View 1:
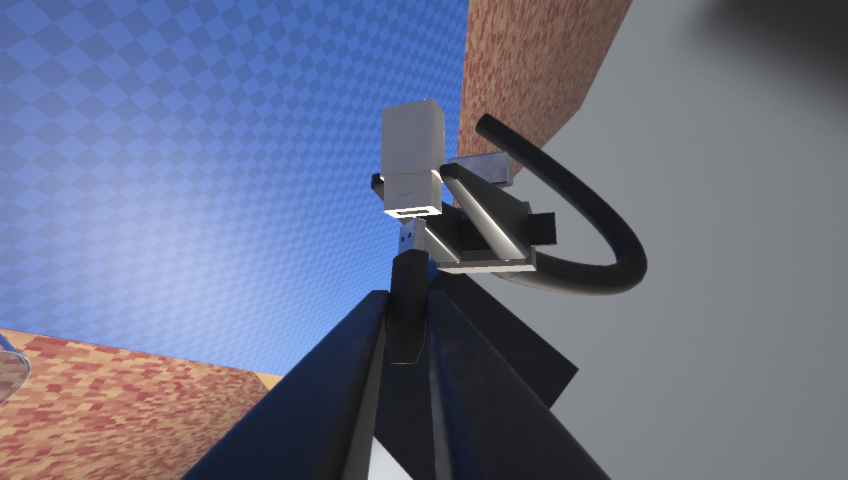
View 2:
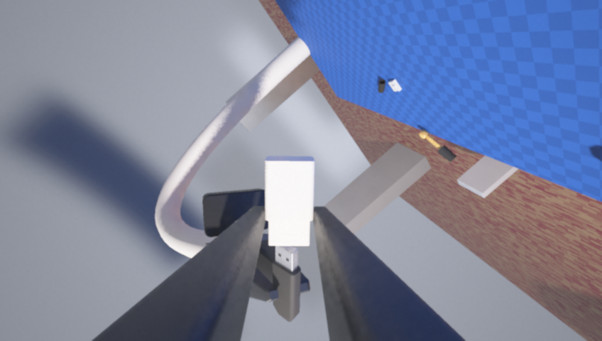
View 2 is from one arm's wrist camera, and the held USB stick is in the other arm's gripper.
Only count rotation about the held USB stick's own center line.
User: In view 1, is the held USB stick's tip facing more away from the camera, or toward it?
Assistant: Away

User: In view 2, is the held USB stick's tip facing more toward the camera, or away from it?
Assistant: Toward

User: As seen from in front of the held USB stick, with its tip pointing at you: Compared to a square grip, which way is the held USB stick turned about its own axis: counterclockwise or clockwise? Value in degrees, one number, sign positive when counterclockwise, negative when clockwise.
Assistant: 28
